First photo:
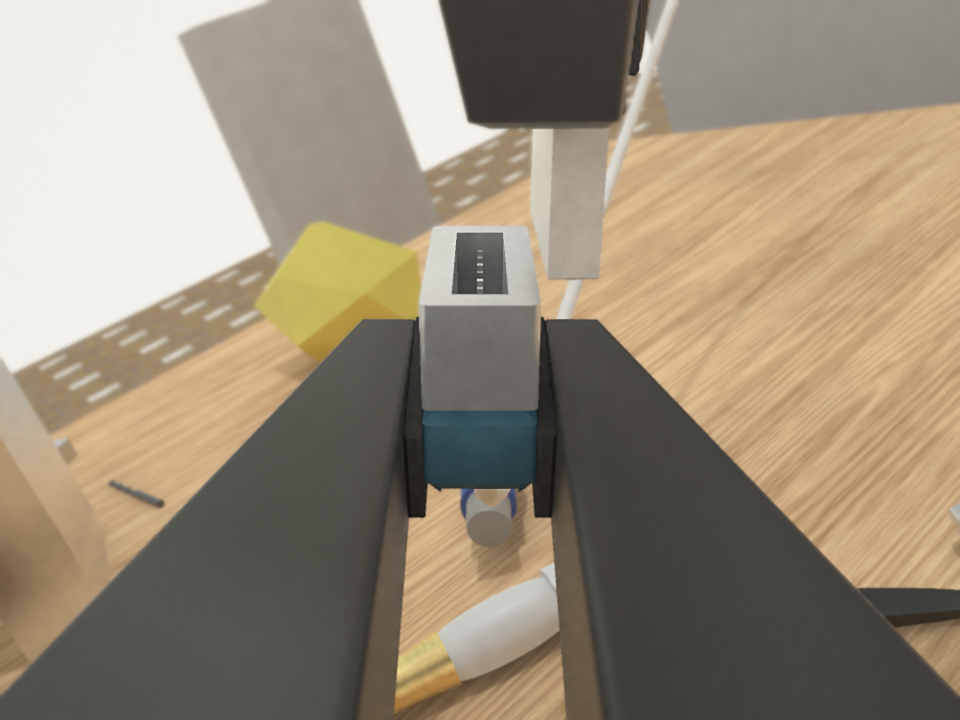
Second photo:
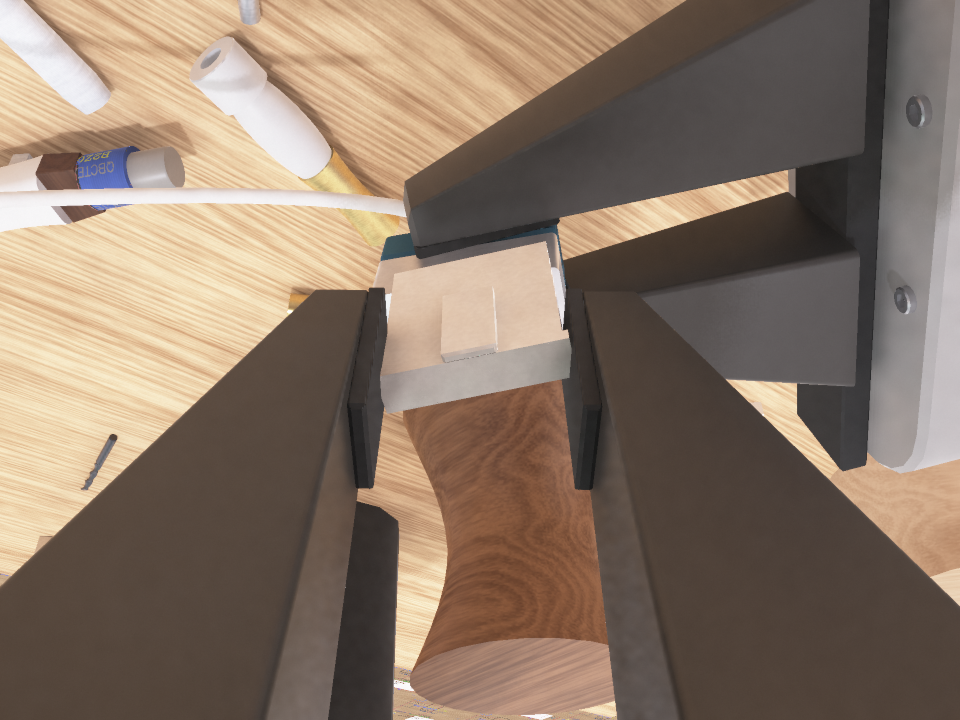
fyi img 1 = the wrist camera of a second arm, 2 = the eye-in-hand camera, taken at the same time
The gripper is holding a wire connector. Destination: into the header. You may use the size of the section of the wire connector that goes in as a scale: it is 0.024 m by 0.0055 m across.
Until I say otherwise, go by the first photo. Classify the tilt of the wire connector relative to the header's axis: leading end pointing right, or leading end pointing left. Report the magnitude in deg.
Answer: 0°
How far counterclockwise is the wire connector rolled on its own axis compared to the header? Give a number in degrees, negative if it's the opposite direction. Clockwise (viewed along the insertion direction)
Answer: 1
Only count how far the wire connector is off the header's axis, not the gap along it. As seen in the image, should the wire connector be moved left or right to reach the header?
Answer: Left
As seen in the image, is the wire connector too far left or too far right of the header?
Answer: Too far right
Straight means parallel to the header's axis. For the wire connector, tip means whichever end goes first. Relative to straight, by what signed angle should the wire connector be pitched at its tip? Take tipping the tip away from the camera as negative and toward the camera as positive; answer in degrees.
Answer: +3°
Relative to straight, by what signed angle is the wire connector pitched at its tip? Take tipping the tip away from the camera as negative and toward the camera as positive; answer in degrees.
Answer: -3°
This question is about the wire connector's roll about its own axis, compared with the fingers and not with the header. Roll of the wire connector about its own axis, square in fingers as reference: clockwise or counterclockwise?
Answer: counterclockwise
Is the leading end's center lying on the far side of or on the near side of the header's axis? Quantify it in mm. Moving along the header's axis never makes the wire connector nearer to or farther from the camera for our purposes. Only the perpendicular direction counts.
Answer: near side, 2.3 mm
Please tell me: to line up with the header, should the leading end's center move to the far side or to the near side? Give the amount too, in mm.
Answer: far side, 2.3 mm
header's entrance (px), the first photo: (480, 260)
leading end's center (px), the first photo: (560, 242)
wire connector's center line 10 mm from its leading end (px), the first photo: (564, 158)
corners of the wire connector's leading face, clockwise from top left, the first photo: (530, 211), (572, 211), (598, 280), (547, 281)
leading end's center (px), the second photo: (473, 272)
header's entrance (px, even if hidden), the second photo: (469, 316)
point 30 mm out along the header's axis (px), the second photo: (459, 430)
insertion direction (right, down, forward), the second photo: [0.04, -0.56, 0.83]
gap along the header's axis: 3.0 mm
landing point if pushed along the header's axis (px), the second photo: (474, 263)
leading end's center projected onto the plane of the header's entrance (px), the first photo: (560, 267)
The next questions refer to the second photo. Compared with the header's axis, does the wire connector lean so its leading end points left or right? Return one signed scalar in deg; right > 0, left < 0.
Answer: -3
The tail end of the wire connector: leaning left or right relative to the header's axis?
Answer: right
